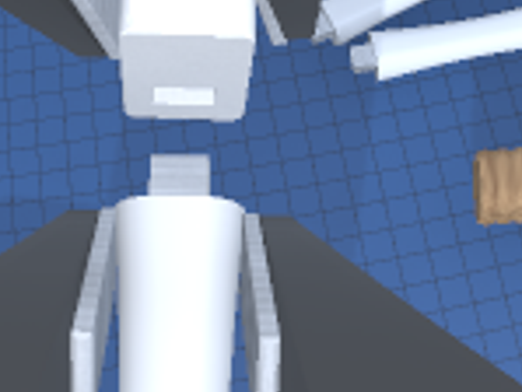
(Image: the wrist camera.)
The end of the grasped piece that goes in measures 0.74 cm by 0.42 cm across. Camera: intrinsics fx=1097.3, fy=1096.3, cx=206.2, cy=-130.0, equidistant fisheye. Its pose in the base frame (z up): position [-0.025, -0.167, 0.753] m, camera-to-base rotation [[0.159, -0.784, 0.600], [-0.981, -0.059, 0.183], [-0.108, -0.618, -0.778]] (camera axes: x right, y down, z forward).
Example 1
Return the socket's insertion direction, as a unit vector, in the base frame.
[0.99, 0.14, 0.03]
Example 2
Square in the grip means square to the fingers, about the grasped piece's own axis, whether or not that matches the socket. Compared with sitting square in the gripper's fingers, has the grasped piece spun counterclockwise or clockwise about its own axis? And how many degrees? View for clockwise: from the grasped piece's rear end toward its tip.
Hard to tell from this view: somewhere between 7° clockwise and 22° counterclockwise. A closer look or another angle would help.
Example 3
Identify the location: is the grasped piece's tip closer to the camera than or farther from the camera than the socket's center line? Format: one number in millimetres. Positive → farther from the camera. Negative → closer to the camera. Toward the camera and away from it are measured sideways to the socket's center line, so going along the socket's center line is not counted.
0.0
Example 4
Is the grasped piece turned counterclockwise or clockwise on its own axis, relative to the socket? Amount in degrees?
Unclear from this view: somewhere between 4° clockwise and 25° counterclockwise. A closer look or another angle would help.
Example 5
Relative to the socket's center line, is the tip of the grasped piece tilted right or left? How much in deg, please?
0°
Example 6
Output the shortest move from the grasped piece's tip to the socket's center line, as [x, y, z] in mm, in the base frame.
[0.0, 0.0, 0.0]
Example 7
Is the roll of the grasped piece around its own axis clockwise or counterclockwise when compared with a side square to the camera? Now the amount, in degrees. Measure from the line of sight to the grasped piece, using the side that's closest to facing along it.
Unclear from this view: probably between 9° clockwise and 20° counterclockwise. I'd look again from closer, or from another side.
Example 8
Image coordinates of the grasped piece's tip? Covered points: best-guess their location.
(180, 161)
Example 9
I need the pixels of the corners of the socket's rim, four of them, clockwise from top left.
(151, 87), (214, 89), (213, 105), (151, 103)
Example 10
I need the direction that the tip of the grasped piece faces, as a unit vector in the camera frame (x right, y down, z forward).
[0.02, -0.80, 0.60]
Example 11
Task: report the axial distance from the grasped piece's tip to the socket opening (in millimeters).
9.3 mm
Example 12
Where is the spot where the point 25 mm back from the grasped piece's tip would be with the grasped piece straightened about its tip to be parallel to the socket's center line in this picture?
(175, 351)
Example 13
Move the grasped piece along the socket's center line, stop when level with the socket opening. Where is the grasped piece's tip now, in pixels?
(182, 96)
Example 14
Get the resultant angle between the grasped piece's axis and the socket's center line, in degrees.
0°
